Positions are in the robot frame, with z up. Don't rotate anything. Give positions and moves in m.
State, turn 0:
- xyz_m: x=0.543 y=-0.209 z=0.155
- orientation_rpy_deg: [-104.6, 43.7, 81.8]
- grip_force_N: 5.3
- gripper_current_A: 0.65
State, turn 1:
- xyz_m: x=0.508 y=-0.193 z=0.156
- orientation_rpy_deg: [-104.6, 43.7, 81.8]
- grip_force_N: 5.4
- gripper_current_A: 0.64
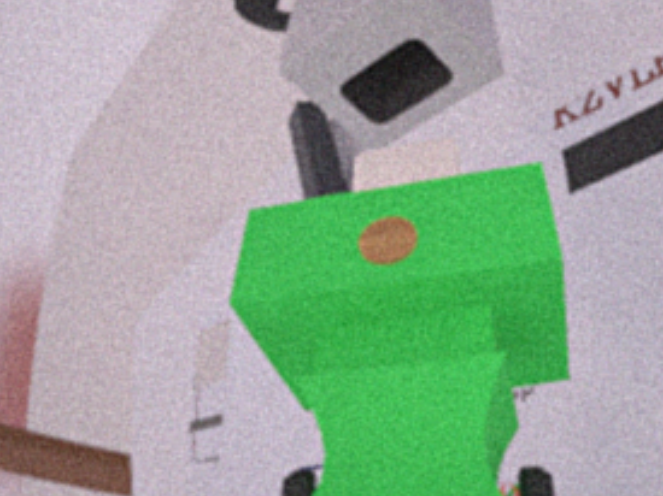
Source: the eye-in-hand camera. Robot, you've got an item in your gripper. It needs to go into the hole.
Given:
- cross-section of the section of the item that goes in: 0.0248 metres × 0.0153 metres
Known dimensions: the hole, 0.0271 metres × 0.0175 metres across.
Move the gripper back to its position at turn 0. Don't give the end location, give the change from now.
x=0.035 y=-0.016 z=-0.001
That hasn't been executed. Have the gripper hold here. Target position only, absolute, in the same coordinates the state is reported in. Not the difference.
x=0.508 y=-0.193 z=0.156
